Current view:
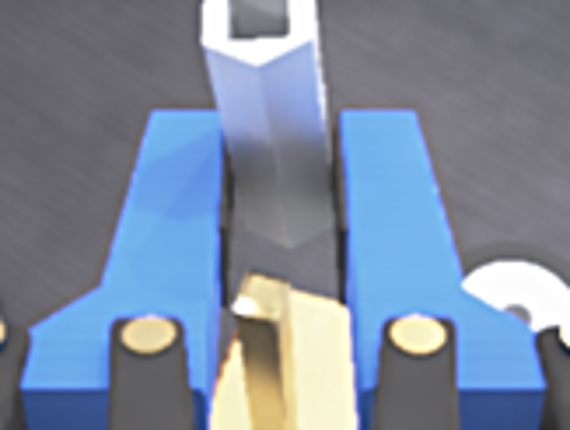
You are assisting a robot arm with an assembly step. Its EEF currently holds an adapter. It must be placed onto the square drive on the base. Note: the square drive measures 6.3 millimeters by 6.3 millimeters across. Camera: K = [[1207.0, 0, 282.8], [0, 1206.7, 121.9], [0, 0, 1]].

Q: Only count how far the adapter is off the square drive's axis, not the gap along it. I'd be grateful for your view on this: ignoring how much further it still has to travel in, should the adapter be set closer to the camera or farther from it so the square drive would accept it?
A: closer
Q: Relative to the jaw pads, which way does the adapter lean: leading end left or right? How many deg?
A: Right, 6°
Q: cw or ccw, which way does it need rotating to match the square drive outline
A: cw
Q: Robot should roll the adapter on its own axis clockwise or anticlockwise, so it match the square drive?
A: clockwise
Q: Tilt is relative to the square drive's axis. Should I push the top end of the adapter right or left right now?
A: Right
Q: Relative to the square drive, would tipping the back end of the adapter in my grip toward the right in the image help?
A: Yes
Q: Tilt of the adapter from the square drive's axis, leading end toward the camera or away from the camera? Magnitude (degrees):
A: Toward, 2°
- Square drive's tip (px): (261, 290)
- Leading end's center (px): (290, 206)
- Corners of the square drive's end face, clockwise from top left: (249, 269), (286, 279), (274, 312), (237, 302)
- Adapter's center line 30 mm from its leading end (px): (264, 51)
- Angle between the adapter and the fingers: 69°
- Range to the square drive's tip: 16.5 cm
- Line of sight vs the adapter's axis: 34°
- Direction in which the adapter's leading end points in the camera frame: [0.10, 0.60, 0.79]
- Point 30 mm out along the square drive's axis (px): (250, 167)
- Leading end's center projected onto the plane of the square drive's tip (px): (293, 269)
